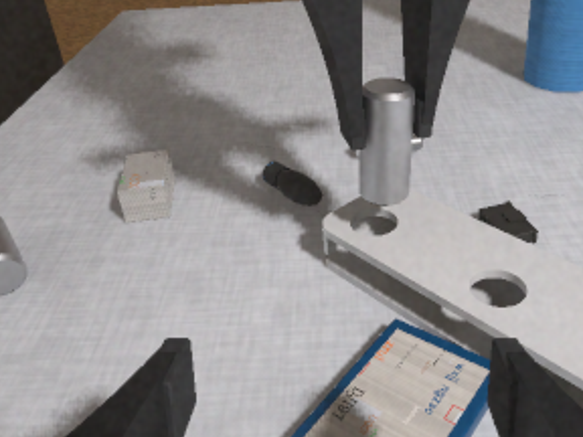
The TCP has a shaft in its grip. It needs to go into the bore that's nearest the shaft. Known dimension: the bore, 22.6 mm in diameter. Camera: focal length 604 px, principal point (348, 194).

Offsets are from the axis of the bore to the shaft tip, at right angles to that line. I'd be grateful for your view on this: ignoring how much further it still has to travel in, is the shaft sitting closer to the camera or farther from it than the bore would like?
closer
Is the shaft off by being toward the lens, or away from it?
Toward the lens, 4.6 mm.
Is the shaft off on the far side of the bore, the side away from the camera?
No
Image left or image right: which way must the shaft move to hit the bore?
Image left
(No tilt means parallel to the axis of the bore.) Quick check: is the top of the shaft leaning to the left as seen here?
No.
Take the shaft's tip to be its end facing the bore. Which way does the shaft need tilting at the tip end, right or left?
Right
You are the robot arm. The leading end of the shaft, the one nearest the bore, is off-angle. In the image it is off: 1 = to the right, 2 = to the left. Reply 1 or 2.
2
